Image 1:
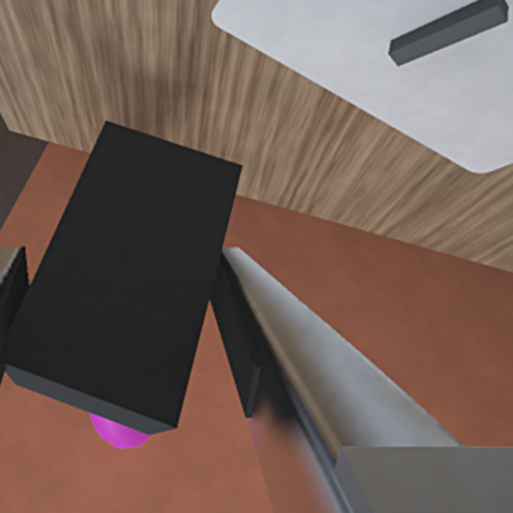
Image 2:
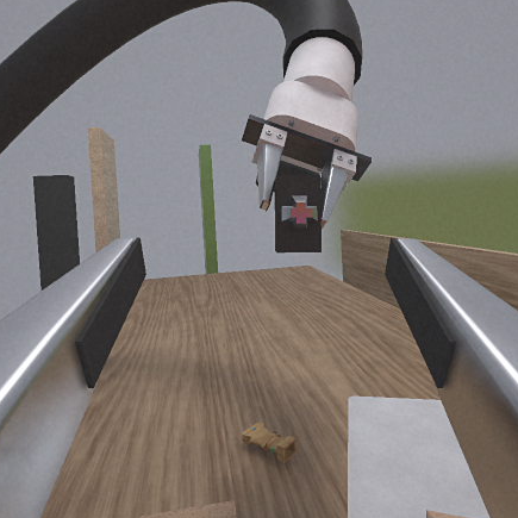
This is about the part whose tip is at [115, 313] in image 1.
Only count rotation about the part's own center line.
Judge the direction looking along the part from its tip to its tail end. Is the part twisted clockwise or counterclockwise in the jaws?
counterclockwise

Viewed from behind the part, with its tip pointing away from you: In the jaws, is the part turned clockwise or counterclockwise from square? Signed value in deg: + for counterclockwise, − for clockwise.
-19

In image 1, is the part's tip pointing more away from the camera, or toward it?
away

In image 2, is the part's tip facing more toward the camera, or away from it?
toward
